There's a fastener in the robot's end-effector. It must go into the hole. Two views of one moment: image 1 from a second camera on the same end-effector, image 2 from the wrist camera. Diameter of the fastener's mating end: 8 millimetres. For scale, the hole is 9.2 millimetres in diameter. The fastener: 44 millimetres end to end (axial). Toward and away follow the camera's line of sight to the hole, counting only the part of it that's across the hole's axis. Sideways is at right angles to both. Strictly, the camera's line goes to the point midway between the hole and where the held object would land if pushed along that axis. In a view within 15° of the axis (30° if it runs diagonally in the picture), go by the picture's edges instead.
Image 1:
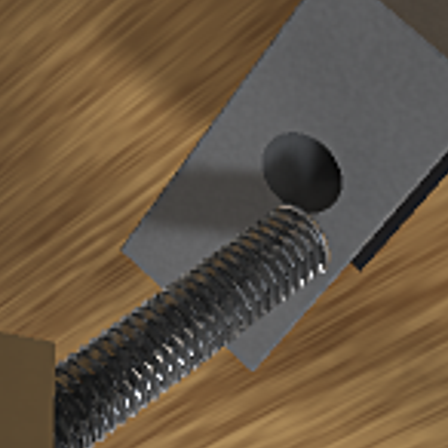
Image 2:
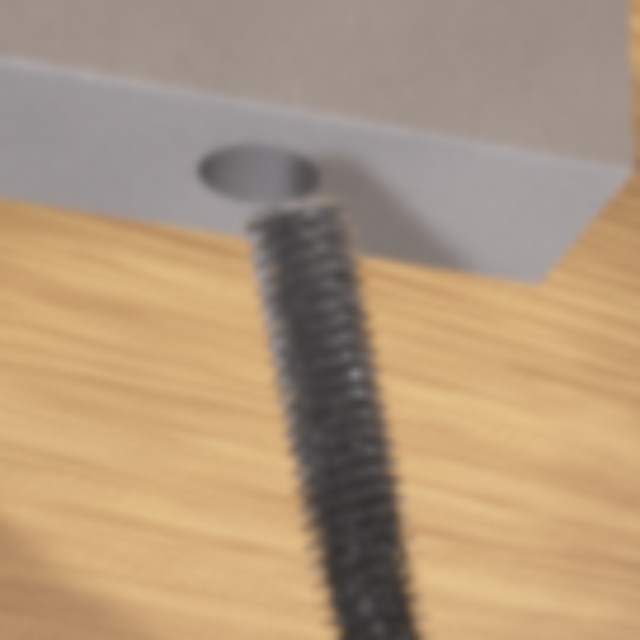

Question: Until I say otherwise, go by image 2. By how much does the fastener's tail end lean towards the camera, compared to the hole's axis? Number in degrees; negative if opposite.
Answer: -14

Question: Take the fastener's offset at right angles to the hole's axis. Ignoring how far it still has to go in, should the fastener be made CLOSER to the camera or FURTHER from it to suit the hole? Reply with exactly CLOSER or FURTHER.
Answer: FURTHER

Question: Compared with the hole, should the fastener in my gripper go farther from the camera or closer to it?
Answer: It should go farther from the camera.

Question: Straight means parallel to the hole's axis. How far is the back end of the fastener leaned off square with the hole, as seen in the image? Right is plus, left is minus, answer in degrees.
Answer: 15°

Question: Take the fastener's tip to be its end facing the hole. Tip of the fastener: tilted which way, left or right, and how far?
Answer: 15° to the left
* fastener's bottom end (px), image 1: (303, 236)
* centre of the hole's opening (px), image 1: (301, 173)
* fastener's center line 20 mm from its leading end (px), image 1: (154, 346)
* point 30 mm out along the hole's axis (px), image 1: (150, 328)
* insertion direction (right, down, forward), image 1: [0.46, -0.32, 0.83]
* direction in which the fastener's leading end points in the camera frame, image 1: [0.71, -0.39, 0.59]
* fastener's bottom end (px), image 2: (295, 212)
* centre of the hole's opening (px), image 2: (259, 175)
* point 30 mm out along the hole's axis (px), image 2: (226, 571)
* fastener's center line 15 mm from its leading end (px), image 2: (336, 420)
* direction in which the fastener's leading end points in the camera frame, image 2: [-0.20, -0.94, 0.29]
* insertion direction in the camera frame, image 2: [0.04, -0.85, 0.53]
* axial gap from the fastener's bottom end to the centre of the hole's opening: 5 mm
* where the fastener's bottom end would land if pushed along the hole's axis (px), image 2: (299, 151)
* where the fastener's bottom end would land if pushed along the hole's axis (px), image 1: (324, 213)

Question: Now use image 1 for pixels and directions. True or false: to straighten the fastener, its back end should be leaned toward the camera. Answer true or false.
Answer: true
